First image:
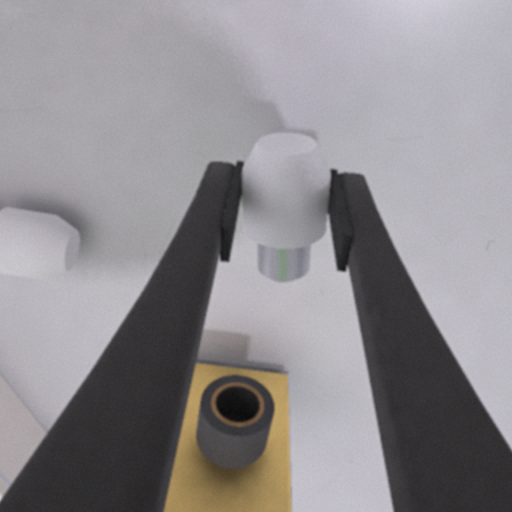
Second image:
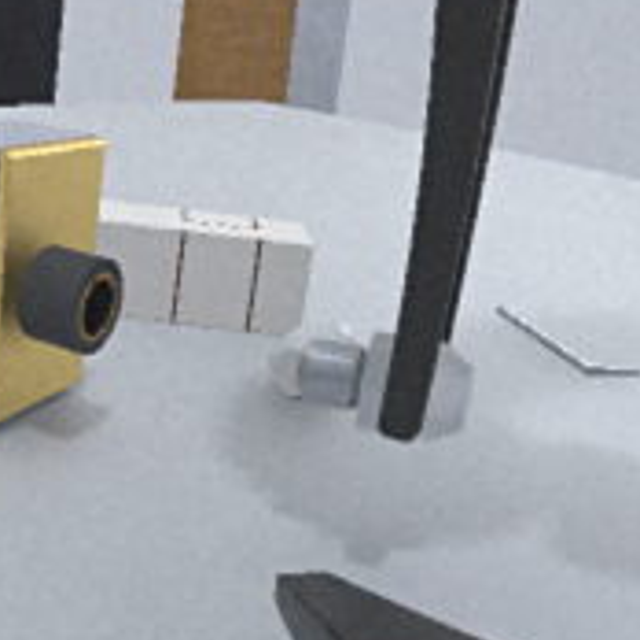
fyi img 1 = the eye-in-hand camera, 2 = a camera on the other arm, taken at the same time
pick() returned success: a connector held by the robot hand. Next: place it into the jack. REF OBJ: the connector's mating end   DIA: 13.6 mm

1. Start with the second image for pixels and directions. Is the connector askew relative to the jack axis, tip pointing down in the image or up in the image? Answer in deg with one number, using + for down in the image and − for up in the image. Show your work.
Tip at (300, 367)
30 mm back along its center line: (441, 394)
If it were straight, that would be at (437, 405)
The difference has a component of 11.9 px up in the image
At about 5.03 px/mm, that's 11.9 / 5.03 = 2.4 mm
Its back end leans asin(2.4 / 30) = 5° that way, so its tip points down in the image
Answer: 5

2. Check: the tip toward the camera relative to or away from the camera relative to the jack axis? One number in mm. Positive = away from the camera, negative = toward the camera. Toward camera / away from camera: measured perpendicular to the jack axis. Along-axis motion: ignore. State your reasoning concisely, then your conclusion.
The second image: tip at (300, 367), jack at (98, 307)
The first image: tip at (283, 271), jack at (237, 403)
Let g be the gap along the axis, d the offset away from the second image's camera, and s the offset downward in the second image
s ≈ 0.6 mm
In the second image it looks 43.9 mm out along the axis: 0.88 g + 0.47 d = 43.9
In the first image it looks 5.3 mm across the axis (right is positive): -0.96 d + 0.27 s = 5.3
Solving: g = 52.7 mm, d = -5.4 mm
Answer: -5.4

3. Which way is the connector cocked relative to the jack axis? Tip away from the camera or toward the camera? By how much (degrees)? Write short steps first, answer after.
If it were straight, the connector would be seen about 74° from end-on
It's seen about 82° from end-on
Its back end leans 82 - 74 = 8° away from the camera, so its tip points toward the camera
Answer: toward, 8°
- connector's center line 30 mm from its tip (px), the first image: (286, 165)
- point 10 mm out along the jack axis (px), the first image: (242, 380)
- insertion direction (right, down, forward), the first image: [-0.16, 0.86, 0.47]
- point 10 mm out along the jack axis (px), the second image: (135, 317)
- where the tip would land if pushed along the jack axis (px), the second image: (86, 306)
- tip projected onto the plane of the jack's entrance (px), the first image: (254, 409)

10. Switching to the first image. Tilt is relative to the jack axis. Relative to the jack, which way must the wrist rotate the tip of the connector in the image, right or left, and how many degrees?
Left, 8 degrees

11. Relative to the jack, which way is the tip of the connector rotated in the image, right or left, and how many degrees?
Right, 8 degrees

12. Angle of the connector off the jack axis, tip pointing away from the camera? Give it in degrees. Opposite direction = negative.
3

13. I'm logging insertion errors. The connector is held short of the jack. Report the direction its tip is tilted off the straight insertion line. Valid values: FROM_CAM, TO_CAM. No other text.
FROM_CAM
